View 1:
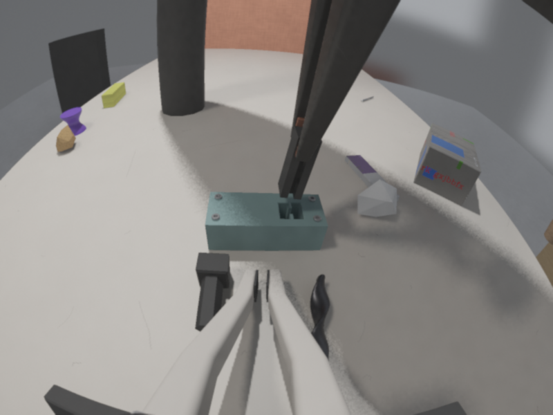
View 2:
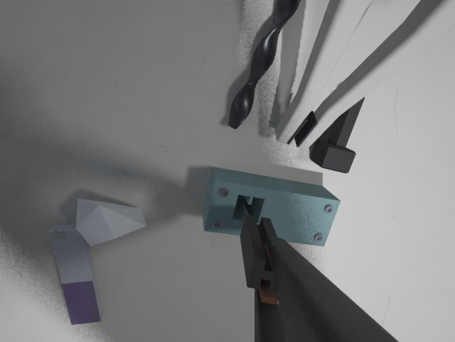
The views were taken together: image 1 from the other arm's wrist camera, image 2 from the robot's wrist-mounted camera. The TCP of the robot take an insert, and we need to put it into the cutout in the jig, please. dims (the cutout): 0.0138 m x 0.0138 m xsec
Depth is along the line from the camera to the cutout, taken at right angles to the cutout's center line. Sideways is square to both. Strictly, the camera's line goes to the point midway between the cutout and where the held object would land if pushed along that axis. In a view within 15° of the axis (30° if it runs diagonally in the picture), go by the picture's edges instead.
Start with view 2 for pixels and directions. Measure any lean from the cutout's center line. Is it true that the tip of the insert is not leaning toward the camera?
Yes
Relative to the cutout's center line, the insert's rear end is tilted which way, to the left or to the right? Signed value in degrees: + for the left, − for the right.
4
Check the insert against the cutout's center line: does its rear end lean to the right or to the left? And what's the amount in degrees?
4° left
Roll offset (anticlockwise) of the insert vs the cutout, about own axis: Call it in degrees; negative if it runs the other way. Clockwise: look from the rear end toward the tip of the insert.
1
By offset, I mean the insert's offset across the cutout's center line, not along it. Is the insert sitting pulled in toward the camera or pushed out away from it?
Pushed out away from the camera, 4.4 mm.
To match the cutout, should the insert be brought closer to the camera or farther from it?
Closer
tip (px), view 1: (289,191)
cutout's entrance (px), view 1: (290,210)
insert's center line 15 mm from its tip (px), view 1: (296,170)
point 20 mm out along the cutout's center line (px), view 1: (295,182)
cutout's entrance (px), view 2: (248,209)
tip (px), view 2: (254,227)
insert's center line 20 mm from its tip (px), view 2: (260,249)
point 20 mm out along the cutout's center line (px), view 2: (257,229)
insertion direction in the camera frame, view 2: [-0.14, -0.32, 0.94]
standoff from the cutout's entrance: 10.9 mm
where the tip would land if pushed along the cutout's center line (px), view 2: (250,217)
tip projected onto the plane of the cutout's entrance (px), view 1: (286,205)
